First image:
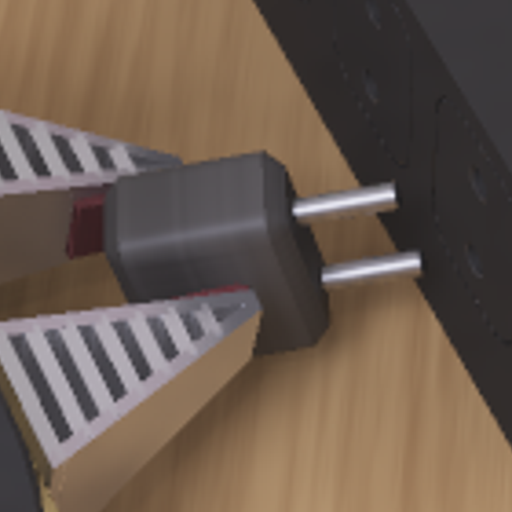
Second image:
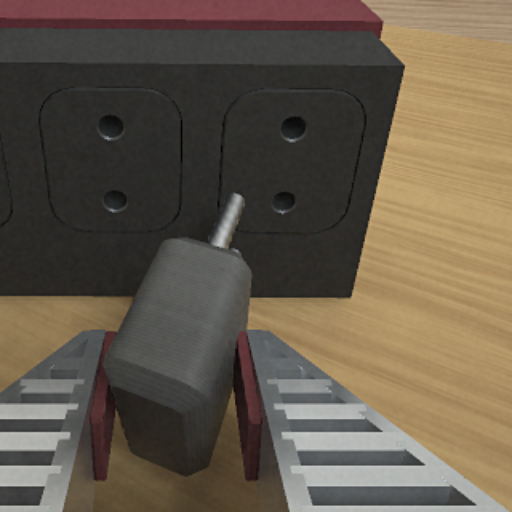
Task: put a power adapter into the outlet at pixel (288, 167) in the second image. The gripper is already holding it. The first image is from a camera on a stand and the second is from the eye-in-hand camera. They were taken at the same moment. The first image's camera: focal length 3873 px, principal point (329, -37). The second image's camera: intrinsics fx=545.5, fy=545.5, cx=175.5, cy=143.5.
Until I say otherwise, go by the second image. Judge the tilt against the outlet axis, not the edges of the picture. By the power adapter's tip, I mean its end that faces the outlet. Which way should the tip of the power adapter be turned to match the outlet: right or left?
Left
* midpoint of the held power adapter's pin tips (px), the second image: (234, 226)
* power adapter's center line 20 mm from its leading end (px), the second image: (205, 302)
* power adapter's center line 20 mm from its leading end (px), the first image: (288, 249)
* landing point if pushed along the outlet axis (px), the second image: (232, 212)
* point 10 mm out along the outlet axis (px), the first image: (417, 243)
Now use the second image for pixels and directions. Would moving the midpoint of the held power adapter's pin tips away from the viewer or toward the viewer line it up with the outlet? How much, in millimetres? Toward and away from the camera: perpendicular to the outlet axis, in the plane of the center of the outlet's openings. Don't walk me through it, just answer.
toward, 9.0 mm
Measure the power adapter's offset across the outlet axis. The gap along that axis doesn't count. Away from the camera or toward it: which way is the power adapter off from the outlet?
away
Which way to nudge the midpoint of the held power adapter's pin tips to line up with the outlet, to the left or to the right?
right
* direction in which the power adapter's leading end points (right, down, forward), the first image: [0.97, -0.18, -0.14]
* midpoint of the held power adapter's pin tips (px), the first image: (412, 228)
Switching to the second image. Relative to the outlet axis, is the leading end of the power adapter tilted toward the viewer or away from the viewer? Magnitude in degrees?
toward, 8°
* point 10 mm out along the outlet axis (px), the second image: (297, 193)
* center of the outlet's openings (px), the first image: (475, 222)
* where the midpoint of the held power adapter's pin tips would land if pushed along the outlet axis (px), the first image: (441, 218)
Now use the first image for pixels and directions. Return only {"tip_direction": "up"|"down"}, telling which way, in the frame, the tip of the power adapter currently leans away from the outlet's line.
{"tip_direction": "down"}
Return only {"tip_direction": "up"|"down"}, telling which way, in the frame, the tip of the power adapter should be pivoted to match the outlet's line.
{"tip_direction": "up"}
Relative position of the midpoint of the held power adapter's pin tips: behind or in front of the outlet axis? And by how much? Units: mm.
behind, 16.8 mm
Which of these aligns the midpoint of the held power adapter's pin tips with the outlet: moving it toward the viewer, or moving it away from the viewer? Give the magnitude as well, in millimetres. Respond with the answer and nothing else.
toward, 16.8 mm
